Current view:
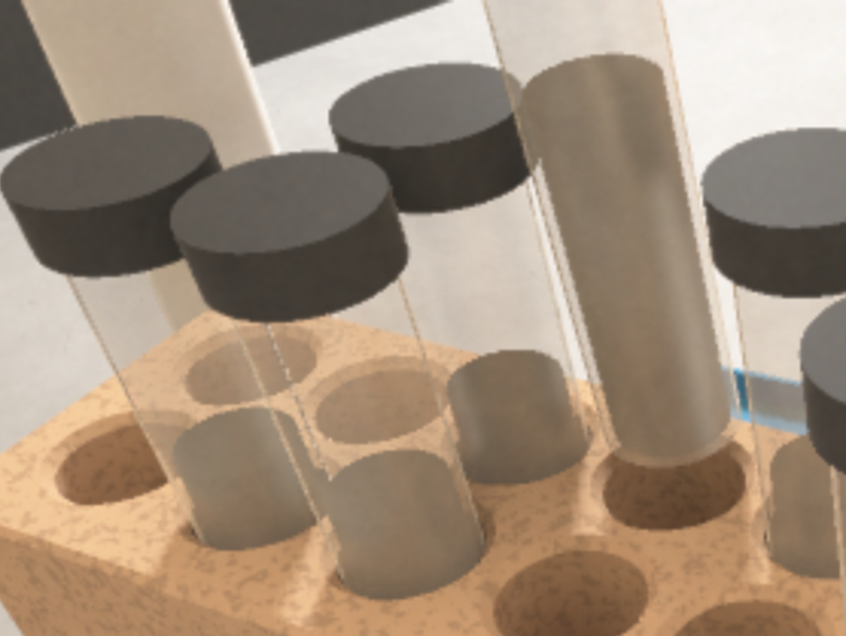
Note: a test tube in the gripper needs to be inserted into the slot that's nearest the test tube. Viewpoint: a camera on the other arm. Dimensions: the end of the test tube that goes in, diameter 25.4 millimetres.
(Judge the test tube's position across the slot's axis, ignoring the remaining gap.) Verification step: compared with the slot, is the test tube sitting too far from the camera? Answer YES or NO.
YES
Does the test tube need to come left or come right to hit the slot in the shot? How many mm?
Left, 2 mm
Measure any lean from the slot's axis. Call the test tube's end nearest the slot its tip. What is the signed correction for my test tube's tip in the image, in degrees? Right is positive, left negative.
-2°
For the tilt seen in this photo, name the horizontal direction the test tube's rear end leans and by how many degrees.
Left, 2°
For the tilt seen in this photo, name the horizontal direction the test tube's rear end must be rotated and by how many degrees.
Right, 2°
